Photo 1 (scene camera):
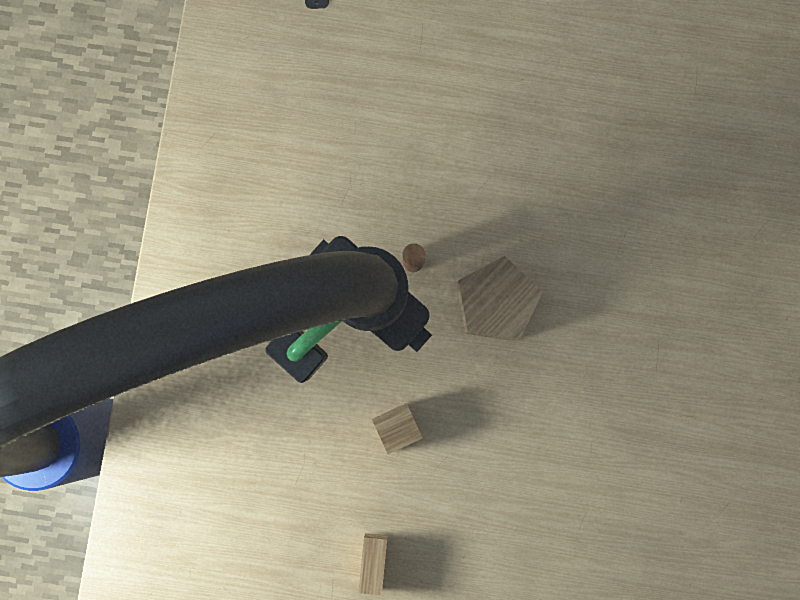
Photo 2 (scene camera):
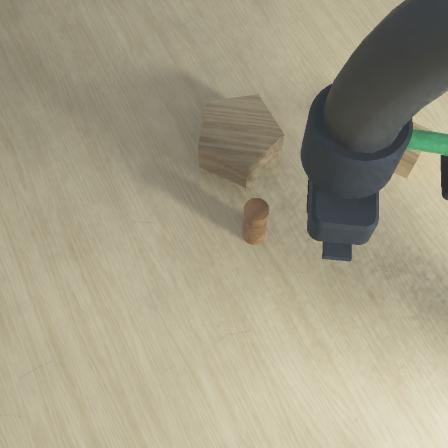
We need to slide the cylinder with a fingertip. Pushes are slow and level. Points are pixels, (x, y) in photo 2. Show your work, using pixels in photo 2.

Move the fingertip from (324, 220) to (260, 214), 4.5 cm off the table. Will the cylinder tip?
Center of mass: (255, 222)
The push is 4.5 cm up, and the edge of the base is 1.1 cm past the center of mass.
Tipping takes table friction over about 0.2, and most tables have more.
Answer: Yes.
